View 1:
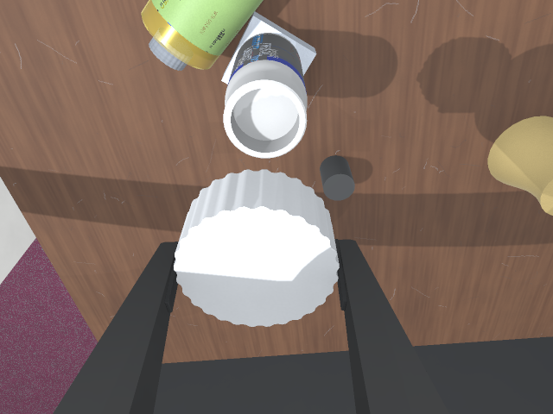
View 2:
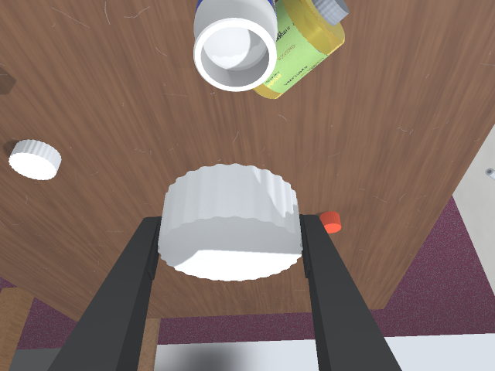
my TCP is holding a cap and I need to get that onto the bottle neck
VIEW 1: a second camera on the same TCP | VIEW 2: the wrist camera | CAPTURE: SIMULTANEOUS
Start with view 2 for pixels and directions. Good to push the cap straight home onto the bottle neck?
Yes. It's lined up and straight, so push it straight on.

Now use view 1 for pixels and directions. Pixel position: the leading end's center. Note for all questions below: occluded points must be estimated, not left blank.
[259, 232]

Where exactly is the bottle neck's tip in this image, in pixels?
[265, 122]

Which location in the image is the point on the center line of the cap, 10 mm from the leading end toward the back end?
[257, 252]

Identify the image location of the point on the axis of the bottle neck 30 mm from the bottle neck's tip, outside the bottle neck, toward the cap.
[263, 149]

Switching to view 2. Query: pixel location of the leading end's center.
[231, 205]

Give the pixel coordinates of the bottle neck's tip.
[235, 59]

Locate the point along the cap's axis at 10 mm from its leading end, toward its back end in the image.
[231, 229]

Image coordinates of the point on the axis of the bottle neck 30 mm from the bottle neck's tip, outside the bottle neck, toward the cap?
[234, 97]

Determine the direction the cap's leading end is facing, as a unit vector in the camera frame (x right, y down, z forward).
[-0.01, -0.80, 0.59]

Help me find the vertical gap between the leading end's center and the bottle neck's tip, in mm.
89

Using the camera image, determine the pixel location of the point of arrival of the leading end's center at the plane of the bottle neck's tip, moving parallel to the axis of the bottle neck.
[235, 59]

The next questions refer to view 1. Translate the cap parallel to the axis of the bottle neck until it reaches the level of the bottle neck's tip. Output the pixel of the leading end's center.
[265, 122]

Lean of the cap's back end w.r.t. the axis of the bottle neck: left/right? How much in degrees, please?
0.2 deg left
